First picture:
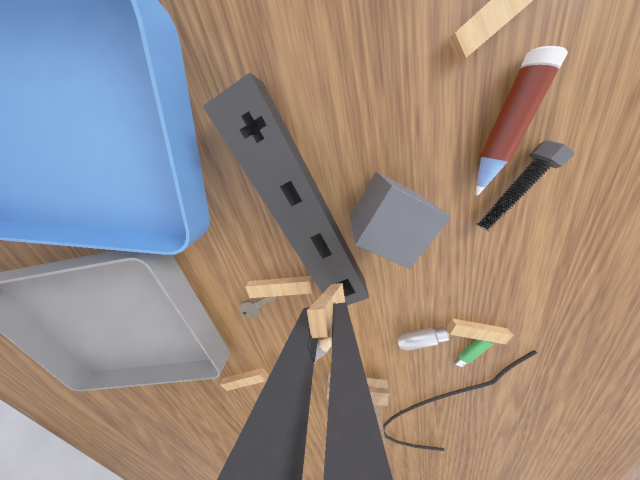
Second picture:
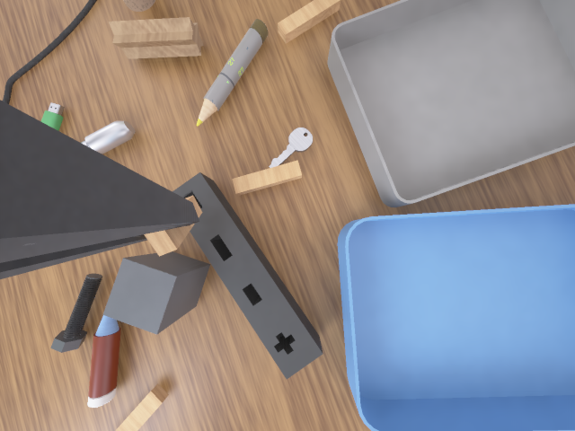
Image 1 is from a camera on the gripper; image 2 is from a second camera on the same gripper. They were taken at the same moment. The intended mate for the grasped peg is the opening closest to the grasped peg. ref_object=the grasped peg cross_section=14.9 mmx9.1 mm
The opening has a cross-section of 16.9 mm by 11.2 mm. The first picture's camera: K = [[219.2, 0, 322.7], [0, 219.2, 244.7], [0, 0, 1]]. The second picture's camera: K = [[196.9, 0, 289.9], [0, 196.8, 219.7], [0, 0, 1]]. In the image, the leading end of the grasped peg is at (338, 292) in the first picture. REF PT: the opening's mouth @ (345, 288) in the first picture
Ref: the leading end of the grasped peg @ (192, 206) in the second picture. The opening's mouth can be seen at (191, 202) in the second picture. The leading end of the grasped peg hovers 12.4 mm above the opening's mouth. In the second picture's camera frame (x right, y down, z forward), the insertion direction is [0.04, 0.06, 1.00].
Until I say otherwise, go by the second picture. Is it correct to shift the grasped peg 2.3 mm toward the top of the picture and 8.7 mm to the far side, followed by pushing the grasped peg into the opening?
No. Tilt the grasped peg's rear end 18 degrees toward the top of the picture and 21 degrees to the far side, pivoting on its tip. Roll it 14 degrees counterclockwise, as seen from its rear end. Then make that move, and slide it straight in.
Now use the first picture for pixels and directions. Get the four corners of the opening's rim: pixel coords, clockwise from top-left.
(335, 283), (347, 279), (355, 293), (344, 297)
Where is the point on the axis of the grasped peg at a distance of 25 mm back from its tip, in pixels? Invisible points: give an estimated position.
(332, 301)
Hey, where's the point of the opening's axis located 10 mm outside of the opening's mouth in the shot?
(346, 296)
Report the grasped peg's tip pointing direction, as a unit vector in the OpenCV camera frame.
[0.23, -0.04, 0.97]
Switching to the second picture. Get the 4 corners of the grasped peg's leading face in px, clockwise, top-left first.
(181, 199), (193, 195), (202, 212), (191, 216)
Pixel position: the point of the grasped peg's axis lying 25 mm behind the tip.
(183, 215)
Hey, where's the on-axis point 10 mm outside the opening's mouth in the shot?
(184, 201)
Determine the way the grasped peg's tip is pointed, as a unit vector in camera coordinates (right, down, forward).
[-0.21, -0.32, 0.92]
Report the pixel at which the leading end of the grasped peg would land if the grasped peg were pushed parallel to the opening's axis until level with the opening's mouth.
(200, 208)
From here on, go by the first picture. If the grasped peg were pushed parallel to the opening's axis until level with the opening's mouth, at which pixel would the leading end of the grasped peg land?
(337, 283)
